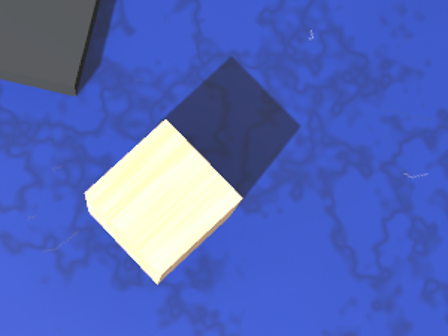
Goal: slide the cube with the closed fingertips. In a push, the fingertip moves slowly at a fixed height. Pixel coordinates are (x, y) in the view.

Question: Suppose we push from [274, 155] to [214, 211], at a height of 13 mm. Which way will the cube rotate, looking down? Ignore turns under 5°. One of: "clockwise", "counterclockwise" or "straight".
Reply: clockwise
